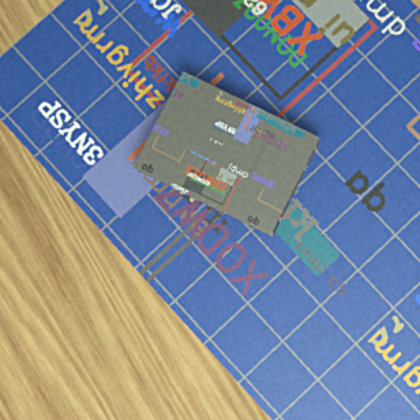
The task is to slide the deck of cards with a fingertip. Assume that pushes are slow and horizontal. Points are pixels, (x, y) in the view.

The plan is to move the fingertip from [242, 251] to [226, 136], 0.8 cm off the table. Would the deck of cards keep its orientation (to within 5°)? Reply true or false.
false
